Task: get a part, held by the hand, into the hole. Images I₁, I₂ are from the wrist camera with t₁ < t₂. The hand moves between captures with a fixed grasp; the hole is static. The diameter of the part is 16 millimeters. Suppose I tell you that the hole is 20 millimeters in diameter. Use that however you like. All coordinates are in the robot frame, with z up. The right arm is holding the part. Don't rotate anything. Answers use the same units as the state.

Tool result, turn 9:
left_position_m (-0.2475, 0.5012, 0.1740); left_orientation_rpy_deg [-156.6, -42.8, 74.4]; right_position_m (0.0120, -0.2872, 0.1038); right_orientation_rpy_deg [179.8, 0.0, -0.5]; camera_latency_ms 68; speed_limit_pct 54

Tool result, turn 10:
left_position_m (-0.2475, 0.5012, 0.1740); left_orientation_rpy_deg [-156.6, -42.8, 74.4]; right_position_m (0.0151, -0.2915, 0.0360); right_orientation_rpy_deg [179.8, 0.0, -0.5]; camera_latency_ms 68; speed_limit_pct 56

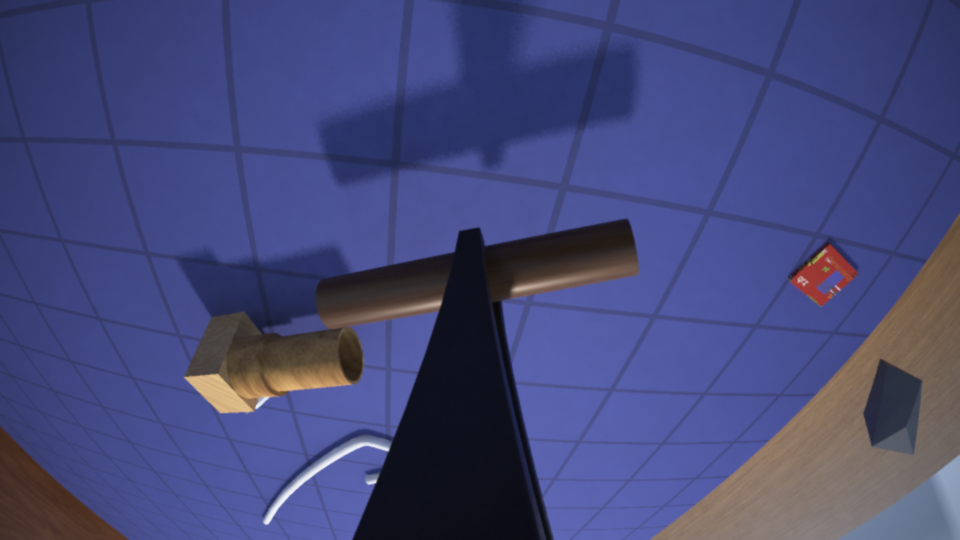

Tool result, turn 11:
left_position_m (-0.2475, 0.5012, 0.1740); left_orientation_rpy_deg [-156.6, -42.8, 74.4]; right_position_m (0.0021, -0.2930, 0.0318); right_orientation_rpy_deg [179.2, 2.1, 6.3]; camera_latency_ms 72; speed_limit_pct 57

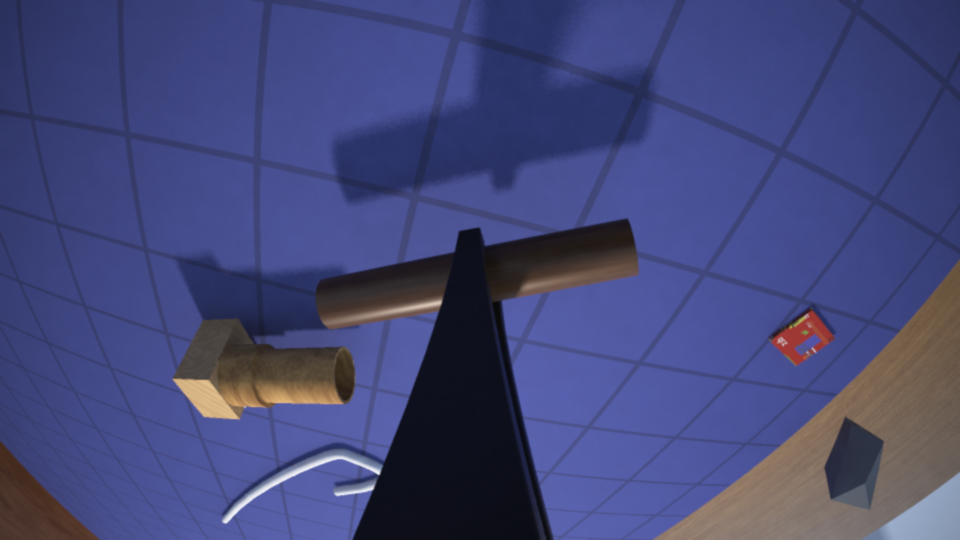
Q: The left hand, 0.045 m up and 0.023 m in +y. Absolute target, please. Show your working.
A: Now at (-0.2475, 0.5012, 0.1740)
Move by (0.0000, 0.0230, 0.0450)
x: -0.2475 + 0.0000 = -0.2475
y: 0.5012 + 0.0230 = 0.5242
z: 0.1740 + 0.0450 = 0.2190
Answer: (-0.2475, 0.5242, 0.2190)

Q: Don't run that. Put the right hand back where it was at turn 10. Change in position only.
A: (0.0130, 0.0015, 0.0042)
